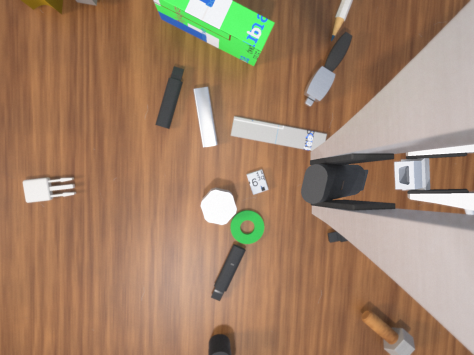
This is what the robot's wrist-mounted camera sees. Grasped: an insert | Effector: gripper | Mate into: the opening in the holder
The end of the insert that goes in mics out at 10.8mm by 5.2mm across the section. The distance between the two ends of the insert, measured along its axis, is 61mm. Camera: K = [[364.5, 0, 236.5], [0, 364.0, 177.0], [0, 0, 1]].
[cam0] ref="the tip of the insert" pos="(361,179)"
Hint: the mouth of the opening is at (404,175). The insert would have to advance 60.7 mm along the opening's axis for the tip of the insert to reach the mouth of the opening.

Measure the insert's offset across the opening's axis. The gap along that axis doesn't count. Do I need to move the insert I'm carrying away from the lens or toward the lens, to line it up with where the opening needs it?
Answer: I need to move it away from the lens.
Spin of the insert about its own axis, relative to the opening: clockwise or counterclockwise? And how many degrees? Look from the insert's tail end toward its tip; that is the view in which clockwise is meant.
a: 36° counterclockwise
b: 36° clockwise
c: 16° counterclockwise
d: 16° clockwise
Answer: d
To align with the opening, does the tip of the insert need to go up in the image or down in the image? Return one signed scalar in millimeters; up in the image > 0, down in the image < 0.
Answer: +0.2
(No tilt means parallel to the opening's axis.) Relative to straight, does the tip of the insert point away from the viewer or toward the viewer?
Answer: away
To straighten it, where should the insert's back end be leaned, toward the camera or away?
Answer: It should be leaned away from the camera.
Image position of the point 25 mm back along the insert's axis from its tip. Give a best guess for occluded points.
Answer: (345,180)
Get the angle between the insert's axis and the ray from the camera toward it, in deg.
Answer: 16
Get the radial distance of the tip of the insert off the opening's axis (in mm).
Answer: 2.9
